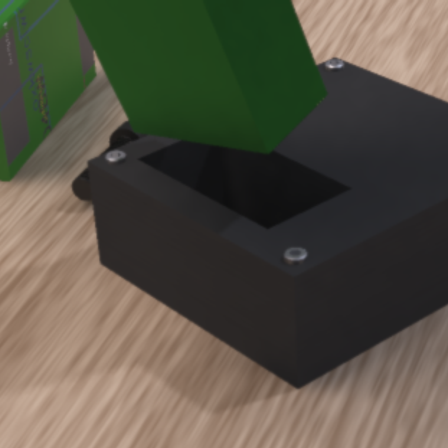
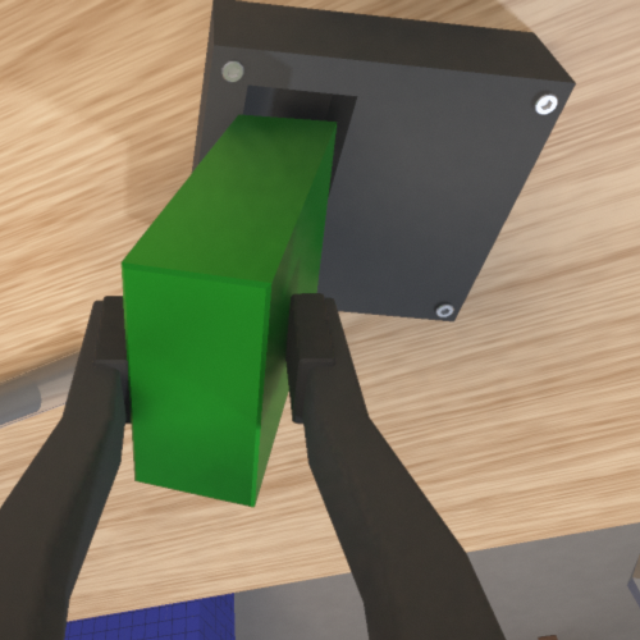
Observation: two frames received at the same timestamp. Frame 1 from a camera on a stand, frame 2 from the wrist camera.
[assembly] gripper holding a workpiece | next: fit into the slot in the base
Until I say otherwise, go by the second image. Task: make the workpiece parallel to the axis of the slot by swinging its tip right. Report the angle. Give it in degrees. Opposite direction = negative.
-13.0

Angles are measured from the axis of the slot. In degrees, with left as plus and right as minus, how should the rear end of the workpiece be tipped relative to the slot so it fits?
-13.0°

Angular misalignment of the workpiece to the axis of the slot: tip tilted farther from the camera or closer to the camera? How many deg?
13.2 deg farther

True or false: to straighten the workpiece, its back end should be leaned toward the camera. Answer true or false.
false

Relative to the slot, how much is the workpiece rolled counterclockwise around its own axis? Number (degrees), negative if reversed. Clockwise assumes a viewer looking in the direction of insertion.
7.7

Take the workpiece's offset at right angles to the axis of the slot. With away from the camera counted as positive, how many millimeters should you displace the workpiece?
1.8 mm

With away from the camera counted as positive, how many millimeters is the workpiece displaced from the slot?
-1.8 mm
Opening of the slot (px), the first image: (241, 173)
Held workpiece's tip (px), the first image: (229, 116)
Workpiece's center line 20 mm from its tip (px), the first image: (199, 48)
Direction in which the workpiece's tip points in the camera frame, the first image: [0.37, 0.72, 0.59]
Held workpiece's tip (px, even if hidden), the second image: (280, 209)
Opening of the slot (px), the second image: (282, 180)
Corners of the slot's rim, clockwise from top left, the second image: (247, 85), (357, 96), (310, 258), (219, 250)
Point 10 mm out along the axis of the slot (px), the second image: (285, 200)
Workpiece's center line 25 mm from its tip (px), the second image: (260, 251)
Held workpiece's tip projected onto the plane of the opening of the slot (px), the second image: (275, 175)
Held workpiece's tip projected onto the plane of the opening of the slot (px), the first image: (232, 174)
